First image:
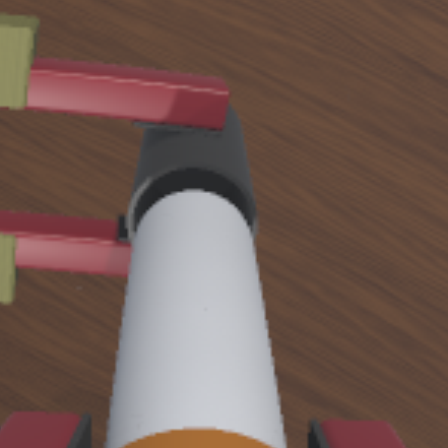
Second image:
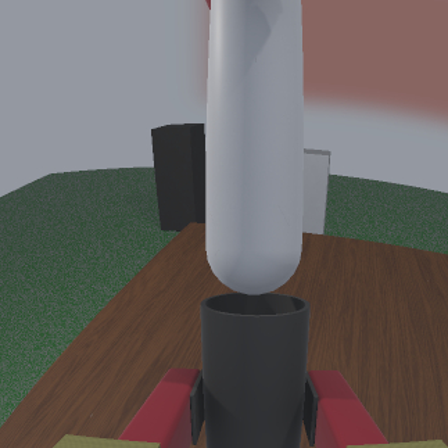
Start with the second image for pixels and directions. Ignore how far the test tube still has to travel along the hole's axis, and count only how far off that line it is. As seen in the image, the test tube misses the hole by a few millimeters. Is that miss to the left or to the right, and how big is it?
To the left, 1 mm
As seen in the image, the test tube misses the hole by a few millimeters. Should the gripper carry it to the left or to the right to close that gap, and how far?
To the right, 1 mm
